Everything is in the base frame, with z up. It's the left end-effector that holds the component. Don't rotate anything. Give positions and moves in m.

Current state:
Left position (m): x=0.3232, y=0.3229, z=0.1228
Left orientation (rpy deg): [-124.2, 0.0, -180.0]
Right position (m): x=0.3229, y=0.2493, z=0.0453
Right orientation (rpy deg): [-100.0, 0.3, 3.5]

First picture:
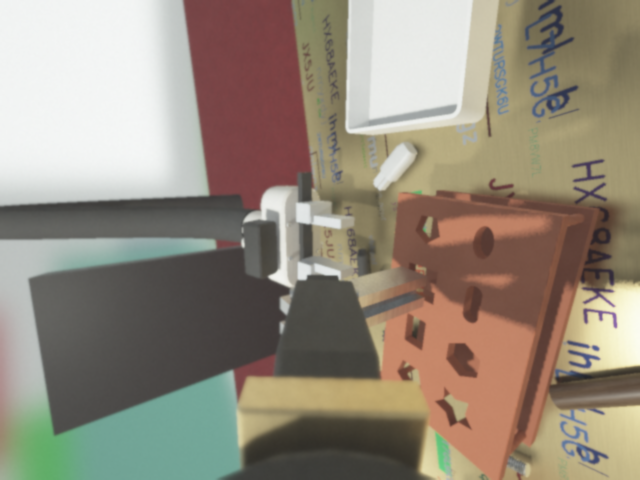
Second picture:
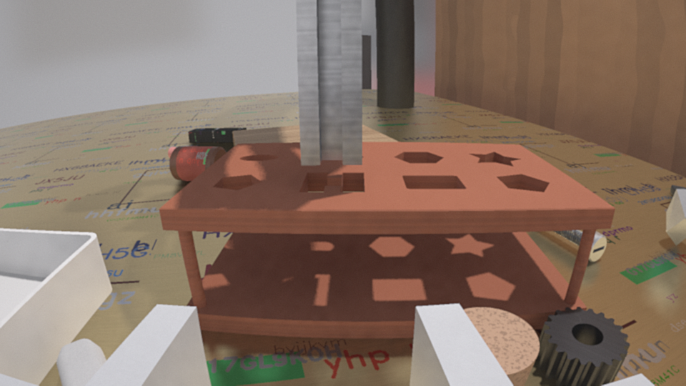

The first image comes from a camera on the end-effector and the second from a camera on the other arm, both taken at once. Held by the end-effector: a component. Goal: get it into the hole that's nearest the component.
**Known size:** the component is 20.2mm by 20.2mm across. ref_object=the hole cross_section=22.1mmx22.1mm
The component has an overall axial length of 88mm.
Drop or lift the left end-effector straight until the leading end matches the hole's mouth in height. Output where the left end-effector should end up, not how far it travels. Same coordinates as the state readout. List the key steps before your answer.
Now at x=0.3232, y=0.3229, z=0.1228
Move by x=0.0000, y=0.0000, z=-0.0090
x: 0.3232 + 0.0000 = 0.3232
y: 0.3229 + 0.0000 = 0.3229
z: 0.1228 - 0.0090 = 0.1138
So: x=0.3232, y=0.3229, z=0.1138
